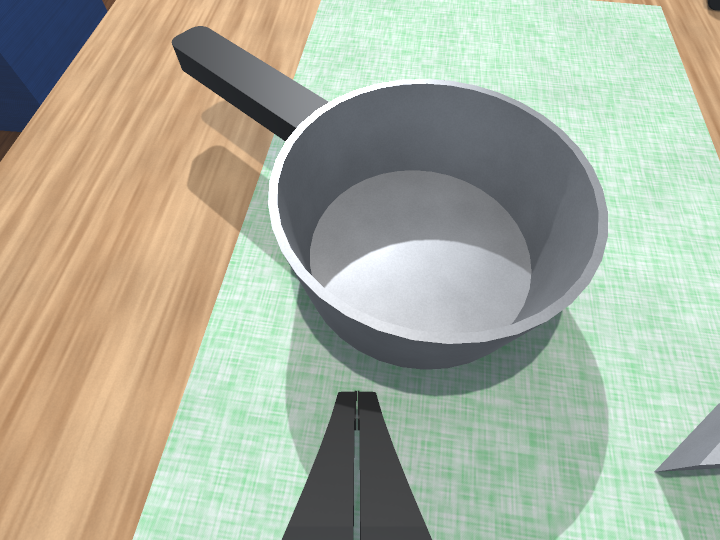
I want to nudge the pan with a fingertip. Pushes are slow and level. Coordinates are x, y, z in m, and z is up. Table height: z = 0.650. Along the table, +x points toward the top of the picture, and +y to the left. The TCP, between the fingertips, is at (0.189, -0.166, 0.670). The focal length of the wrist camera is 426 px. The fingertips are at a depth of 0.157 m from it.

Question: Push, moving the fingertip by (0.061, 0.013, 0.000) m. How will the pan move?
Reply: It slides, and turns clockwise by about 20° (seen from above).

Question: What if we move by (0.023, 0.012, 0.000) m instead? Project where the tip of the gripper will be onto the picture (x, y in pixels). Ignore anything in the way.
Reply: (327, 338)
